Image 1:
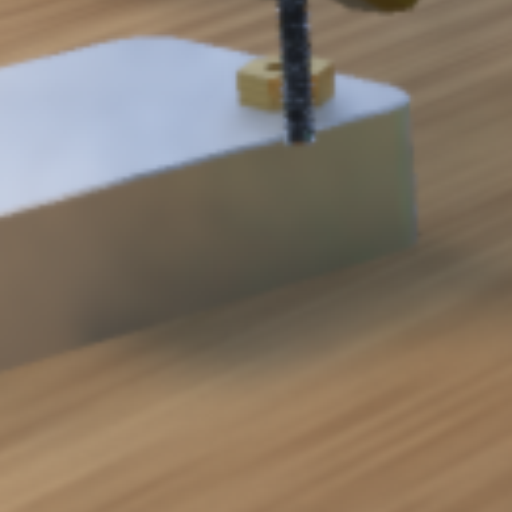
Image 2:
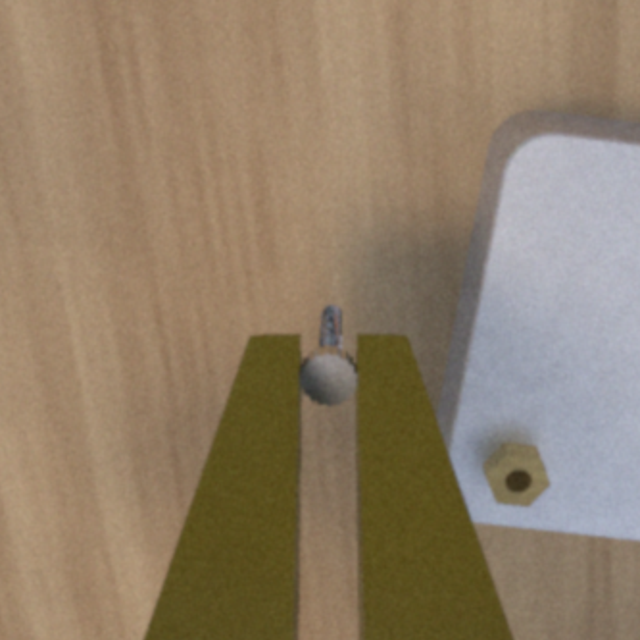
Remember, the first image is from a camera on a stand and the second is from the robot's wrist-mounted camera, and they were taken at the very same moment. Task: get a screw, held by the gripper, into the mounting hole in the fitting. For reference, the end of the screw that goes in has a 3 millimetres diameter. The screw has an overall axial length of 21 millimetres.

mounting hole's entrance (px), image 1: (284, 66)
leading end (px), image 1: (300, 142)
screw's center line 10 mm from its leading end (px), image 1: (294, 37)
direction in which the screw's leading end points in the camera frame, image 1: [0.08, 0.99, 0.13]
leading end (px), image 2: (331, 313)
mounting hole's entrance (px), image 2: (518, 481)
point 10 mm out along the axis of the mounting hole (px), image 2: (529, 518)
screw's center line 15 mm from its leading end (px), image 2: (329, 359)
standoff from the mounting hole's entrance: 2.8 mm
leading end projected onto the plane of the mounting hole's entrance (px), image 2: (331, 306)
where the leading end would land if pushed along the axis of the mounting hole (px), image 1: (302, 171)

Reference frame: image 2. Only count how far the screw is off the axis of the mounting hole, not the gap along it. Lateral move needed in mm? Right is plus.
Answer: 22.8 mm

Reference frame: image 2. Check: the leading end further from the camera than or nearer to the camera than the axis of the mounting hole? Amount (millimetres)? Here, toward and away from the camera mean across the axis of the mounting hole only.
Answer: nearer, 34.5 mm

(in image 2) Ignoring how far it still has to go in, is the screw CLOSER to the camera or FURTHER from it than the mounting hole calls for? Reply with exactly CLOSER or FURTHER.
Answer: CLOSER

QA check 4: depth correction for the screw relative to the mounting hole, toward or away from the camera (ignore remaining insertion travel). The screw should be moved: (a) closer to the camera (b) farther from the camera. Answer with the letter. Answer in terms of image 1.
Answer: b
